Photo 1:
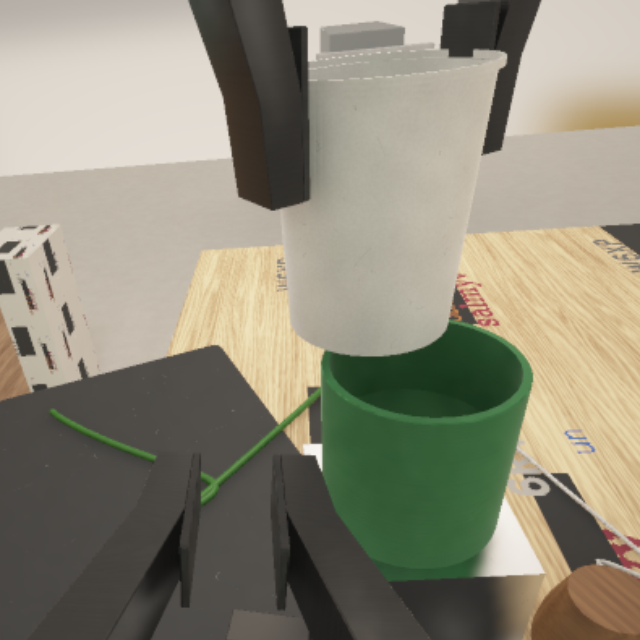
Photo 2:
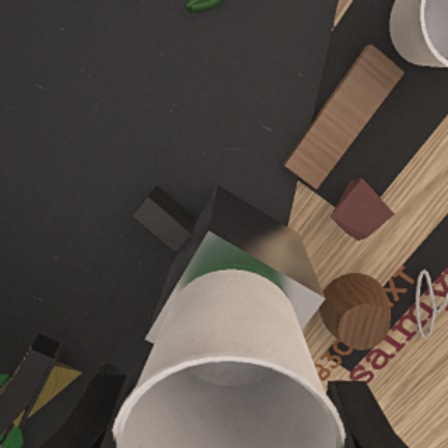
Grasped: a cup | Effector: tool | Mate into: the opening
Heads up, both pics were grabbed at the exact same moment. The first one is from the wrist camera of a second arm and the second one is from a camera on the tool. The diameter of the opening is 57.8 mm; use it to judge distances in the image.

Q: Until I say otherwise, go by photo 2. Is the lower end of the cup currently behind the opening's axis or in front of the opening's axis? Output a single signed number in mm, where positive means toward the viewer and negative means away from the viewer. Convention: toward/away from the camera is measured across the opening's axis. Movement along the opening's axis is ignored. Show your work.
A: Photo 2: leading end at [231, 331], opening at [232, 379]
Photo 1: leading end at [367, 316], opening at [422, 362]
Let g be the gap along the axis, d the offset away from photo 2's camera, and s the offset to the right in photo 2
s ≈ -0.7 mm
In photo 2 it looks -18.9 mm out along the axis: 0.53 g + 0.85 d = -18.9
In photo 1 it looks 13.8 mm out along the axis: 0.85 g - 0.35 d + 0.39 s = 13.8
Solving: g = 5.9 mm, d = -25.9 mm
Answer: 25.9
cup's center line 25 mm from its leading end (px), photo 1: [370, 246]
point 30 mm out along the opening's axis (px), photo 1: [432, 272]
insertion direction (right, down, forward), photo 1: [0.09, 0.82, 0.56]
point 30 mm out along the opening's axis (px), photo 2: [231, 421]
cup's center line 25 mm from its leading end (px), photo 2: [230, 363]
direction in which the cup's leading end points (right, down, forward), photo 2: [0.02, -0.43, 0.90]
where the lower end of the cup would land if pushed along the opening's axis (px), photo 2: [231, 325]
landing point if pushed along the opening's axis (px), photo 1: [366, 331]
